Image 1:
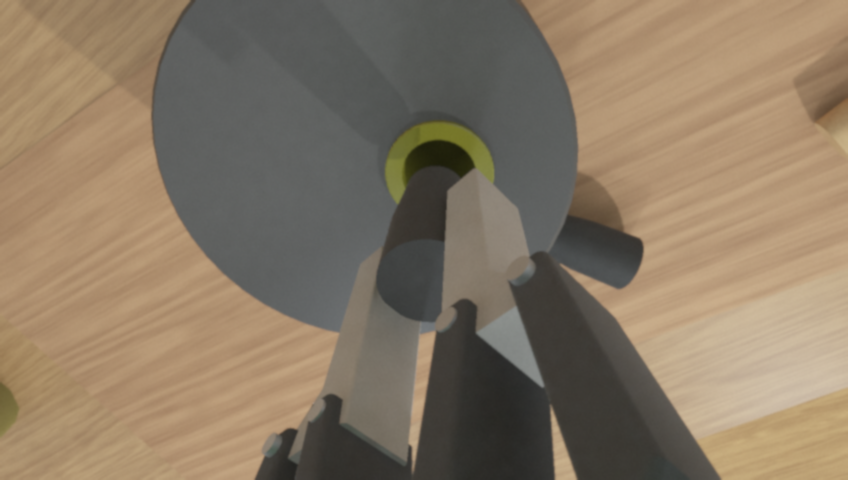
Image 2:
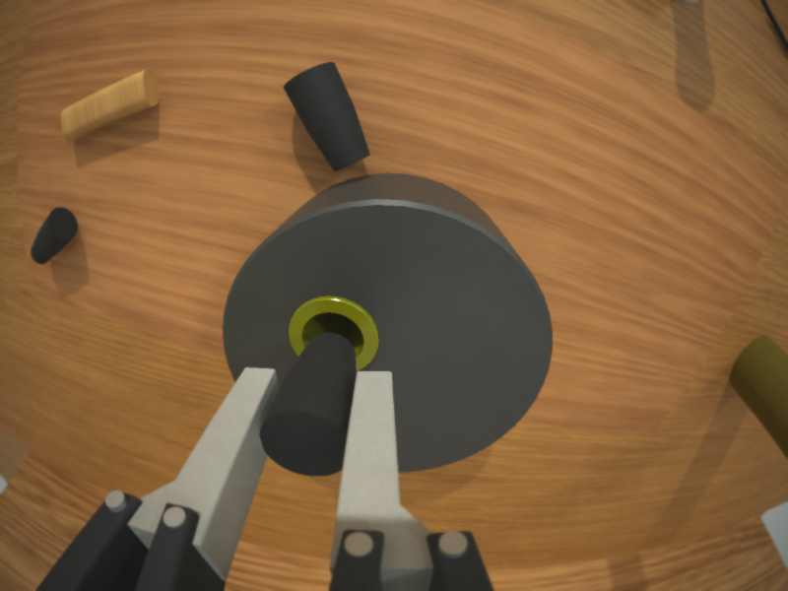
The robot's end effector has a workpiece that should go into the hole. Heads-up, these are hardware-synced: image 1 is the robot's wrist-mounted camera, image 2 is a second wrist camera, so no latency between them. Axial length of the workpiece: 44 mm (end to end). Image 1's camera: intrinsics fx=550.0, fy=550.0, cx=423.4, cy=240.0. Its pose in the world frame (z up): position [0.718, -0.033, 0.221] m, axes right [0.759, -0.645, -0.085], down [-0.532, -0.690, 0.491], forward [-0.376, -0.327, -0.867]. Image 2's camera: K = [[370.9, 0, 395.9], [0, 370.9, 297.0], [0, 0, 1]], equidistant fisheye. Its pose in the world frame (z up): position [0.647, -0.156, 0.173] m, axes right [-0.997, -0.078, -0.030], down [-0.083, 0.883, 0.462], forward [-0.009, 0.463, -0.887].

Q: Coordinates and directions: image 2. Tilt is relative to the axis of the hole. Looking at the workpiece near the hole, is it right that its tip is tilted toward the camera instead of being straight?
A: No

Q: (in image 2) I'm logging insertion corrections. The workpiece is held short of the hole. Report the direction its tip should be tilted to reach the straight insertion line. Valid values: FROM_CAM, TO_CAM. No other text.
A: TO_CAM

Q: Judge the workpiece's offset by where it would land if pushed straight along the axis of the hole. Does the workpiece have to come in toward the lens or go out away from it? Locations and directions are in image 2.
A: out

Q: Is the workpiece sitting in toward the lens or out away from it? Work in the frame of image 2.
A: in

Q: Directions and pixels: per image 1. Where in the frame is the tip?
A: (435, 192)

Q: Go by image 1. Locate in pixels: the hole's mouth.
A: (438, 175)

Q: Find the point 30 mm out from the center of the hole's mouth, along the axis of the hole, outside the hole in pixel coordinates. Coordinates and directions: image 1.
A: (432, 219)

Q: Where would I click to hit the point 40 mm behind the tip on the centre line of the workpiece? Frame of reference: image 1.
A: (428, 273)

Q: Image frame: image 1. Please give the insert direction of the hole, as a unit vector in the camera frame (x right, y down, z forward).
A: [0.09, -0.49, 0.87]

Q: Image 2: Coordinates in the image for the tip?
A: (330, 354)

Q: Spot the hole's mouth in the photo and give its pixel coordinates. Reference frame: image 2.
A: (332, 339)

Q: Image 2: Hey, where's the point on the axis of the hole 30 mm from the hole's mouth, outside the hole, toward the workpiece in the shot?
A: (315, 394)

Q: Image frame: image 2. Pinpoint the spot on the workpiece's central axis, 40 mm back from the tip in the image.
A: (308, 436)

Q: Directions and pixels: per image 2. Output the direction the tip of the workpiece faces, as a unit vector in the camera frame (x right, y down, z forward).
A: [0.00, -0.40, 0.92]

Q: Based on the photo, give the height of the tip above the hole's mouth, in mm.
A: 10 mm

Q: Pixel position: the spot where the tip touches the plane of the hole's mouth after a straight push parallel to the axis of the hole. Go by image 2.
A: (335, 338)

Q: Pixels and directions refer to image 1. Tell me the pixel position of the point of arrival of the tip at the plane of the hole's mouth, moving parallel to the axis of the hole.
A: (437, 179)

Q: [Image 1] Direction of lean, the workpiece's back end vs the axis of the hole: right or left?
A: Right

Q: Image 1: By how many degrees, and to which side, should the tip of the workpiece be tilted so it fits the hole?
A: 2° to the right

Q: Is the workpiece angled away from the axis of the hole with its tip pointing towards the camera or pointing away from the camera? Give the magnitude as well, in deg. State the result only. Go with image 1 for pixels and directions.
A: Towards, 4°

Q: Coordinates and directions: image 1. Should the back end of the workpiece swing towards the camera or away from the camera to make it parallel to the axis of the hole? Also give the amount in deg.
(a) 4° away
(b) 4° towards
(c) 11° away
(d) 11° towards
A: b
